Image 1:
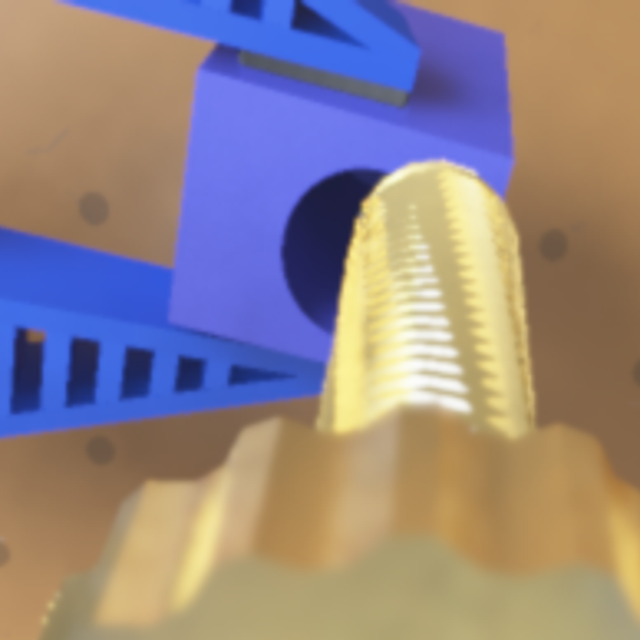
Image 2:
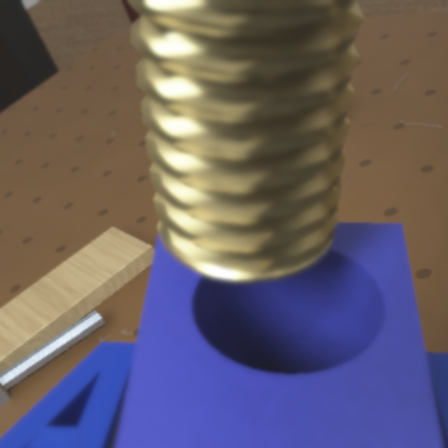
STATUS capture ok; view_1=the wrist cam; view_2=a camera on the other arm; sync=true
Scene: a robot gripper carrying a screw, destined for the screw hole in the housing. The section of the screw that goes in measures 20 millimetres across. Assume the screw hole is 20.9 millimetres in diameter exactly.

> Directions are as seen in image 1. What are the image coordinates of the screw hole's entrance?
(364, 259)
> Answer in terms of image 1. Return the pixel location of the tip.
(434, 247)
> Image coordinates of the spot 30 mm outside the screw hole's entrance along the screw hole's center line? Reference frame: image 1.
(345, 354)
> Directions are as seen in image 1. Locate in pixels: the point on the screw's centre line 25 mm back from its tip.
(431, 328)
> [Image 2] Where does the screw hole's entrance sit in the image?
(288, 302)
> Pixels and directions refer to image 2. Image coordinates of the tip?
(248, 230)
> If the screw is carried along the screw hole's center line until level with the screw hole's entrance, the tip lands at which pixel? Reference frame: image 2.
(248, 254)
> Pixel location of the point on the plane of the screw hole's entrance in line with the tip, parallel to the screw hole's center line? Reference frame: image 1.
(435, 238)
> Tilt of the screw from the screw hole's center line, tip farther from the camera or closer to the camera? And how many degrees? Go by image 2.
1 degree closer
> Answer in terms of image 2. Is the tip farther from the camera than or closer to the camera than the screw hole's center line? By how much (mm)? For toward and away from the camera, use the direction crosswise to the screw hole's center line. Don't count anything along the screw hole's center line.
8.0 mm farther
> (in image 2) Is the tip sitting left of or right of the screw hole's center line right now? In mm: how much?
4.5 mm left
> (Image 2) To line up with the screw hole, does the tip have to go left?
no
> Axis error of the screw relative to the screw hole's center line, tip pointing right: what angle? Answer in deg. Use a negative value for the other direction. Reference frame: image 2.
-1
